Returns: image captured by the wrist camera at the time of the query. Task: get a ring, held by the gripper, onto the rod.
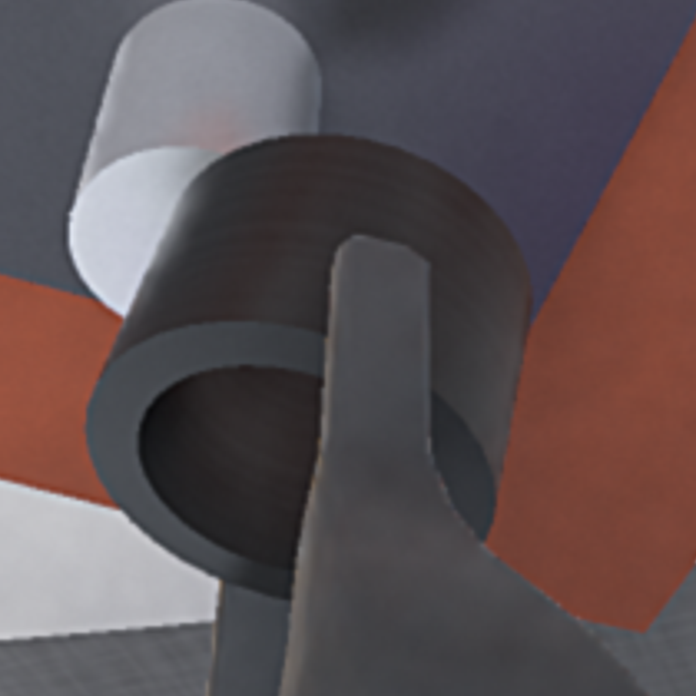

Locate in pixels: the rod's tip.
(187, 245)
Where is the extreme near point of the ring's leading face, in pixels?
(368, 136)
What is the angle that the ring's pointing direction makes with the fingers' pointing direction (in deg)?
10.1°
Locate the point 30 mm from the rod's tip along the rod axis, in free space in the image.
(138, 535)
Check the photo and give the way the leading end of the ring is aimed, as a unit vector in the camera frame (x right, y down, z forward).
[0.19, -0.67, 0.71]
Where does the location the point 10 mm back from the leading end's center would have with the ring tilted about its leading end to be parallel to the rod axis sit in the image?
(341, 373)
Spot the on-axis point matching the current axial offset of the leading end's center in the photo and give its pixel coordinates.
(180, 288)
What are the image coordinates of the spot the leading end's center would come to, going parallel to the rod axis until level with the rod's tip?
(348, 239)
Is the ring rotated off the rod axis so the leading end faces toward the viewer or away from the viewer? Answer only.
Toward
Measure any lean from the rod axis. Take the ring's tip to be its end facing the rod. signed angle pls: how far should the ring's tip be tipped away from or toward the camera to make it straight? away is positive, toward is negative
+3.8°
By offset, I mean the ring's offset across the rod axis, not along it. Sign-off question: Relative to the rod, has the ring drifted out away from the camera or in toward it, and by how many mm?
In toward the camera, 2.5 mm
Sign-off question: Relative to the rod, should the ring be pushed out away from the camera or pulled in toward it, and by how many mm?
Out away from the camera, 2.5 mm
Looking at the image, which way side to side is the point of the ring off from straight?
Right
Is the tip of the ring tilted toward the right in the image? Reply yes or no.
yes
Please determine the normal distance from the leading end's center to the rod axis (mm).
12.6 mm
